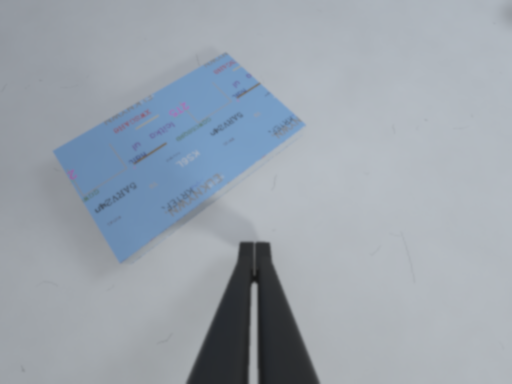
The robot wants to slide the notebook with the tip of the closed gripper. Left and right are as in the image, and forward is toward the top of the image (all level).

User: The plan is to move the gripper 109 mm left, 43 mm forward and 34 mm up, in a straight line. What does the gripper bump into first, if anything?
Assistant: Nothing

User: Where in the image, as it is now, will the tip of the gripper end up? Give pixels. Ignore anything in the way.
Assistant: [36, 152]
